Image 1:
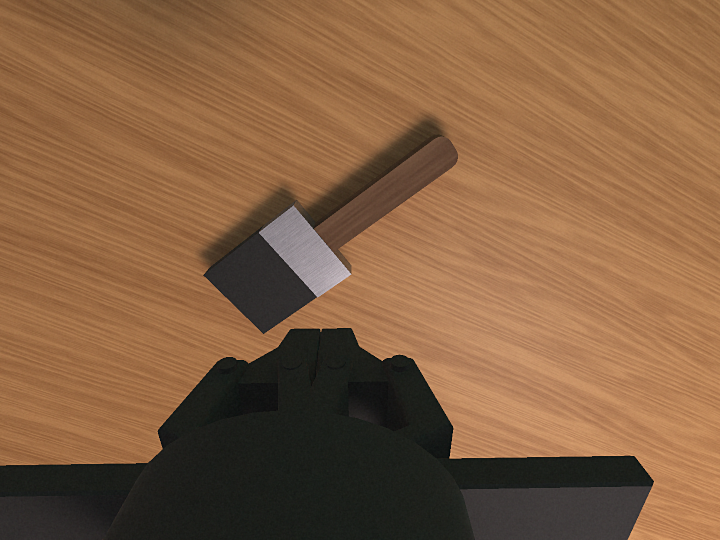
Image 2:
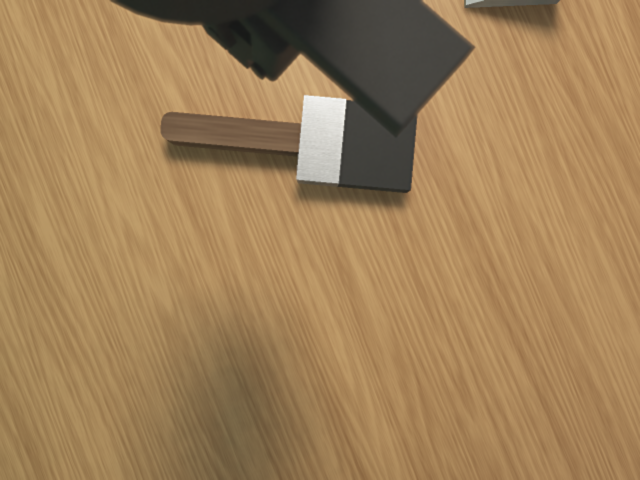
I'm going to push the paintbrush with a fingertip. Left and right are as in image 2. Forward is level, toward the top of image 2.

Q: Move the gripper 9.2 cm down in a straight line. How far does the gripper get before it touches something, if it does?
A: All the way
